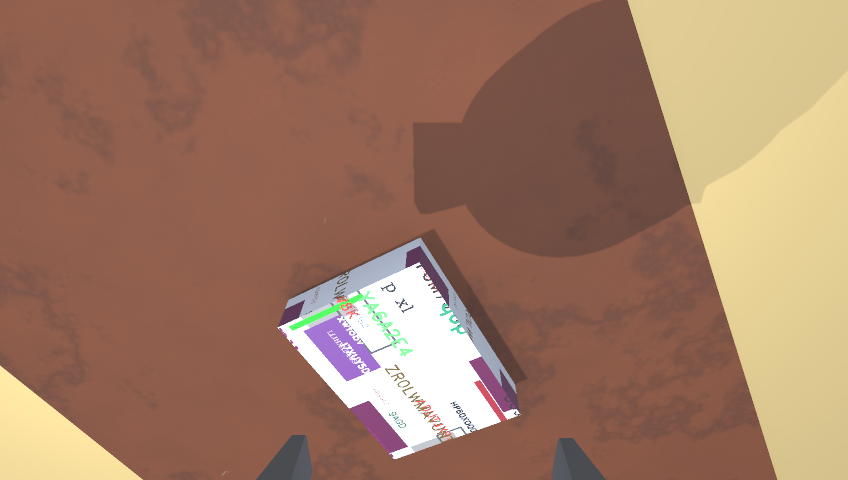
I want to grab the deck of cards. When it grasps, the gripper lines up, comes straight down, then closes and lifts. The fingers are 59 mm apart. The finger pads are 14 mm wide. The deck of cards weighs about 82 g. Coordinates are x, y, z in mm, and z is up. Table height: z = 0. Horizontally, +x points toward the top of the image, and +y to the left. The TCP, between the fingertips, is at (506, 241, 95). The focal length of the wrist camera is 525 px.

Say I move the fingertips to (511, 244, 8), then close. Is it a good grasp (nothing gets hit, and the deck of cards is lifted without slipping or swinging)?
No.

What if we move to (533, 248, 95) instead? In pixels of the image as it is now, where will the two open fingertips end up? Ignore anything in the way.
(265, 371) and (539, 373)

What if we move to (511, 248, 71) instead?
(299, 368) and (515, 369)

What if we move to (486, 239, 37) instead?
(354, 352) and (521, 354)

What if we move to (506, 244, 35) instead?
(335, 302) and (510, 303)

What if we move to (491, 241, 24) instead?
(352, 316) and (512, 317)
